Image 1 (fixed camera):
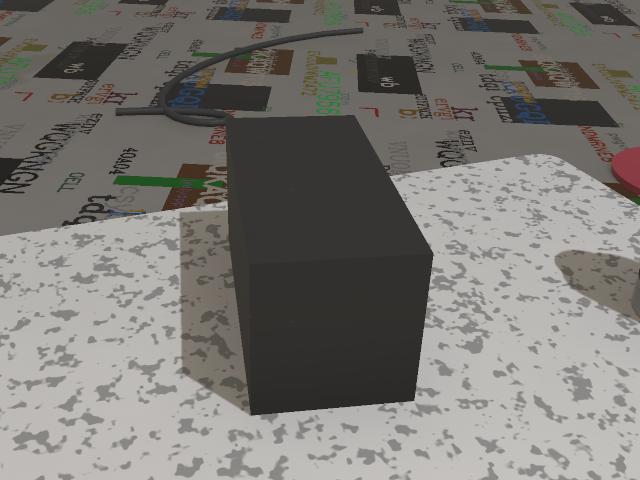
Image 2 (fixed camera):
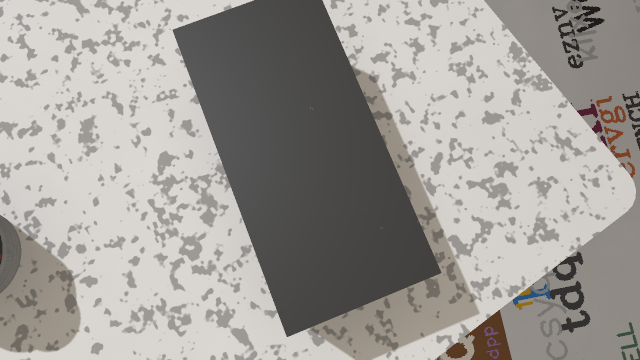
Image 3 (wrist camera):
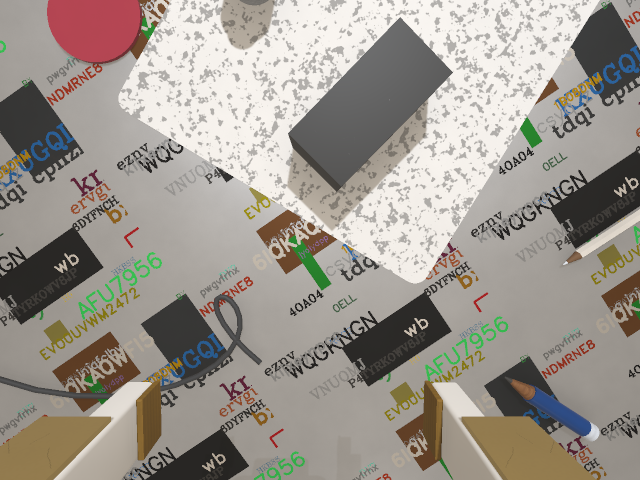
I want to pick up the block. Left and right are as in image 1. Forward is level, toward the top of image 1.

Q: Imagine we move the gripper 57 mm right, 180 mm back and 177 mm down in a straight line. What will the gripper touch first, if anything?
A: The block
